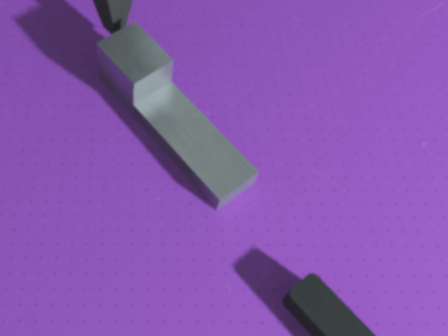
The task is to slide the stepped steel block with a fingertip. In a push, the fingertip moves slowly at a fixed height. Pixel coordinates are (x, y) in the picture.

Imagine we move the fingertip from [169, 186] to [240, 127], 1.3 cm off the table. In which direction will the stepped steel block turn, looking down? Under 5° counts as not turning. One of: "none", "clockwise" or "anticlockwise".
anticlockwise
